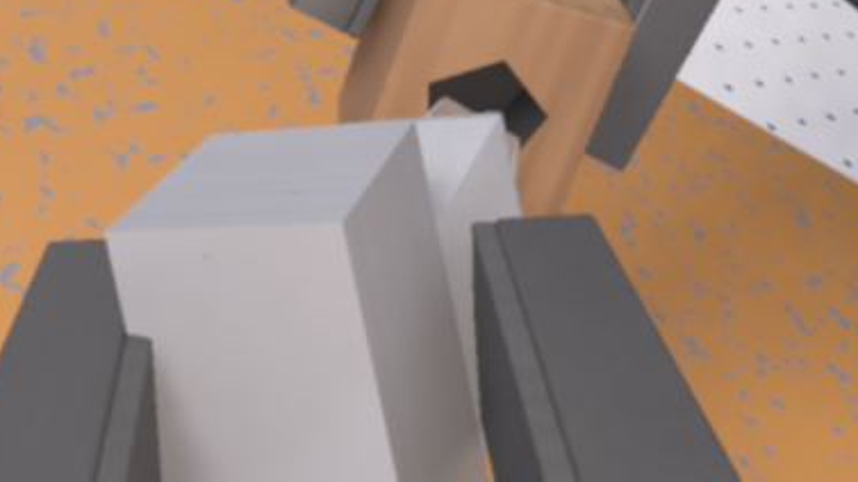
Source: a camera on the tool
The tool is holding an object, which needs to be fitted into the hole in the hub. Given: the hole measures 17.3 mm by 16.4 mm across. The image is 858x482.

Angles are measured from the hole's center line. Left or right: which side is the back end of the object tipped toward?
Left
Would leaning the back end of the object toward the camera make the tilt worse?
Yes
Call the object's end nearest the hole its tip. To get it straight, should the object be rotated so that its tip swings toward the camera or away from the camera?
Toward the camera
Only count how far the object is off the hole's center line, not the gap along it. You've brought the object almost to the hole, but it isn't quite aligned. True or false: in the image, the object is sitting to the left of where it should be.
True
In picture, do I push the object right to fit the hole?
Yes
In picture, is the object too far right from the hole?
No
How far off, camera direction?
3 mm too close to the camera.
